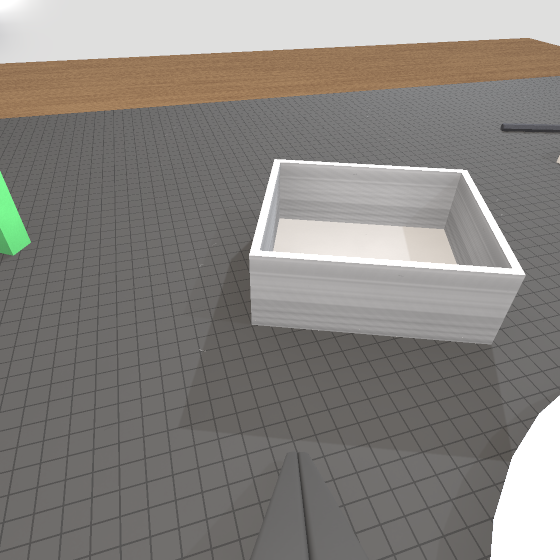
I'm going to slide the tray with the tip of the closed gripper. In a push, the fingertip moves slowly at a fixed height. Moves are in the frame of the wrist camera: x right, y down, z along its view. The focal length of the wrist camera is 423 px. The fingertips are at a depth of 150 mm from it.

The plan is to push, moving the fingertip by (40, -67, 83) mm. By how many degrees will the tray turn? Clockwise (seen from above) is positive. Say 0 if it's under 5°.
0

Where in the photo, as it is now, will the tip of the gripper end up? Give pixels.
(363, 272)

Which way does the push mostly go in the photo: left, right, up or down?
up

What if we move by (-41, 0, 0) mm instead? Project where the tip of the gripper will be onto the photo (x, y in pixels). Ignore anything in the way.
(183, 457)
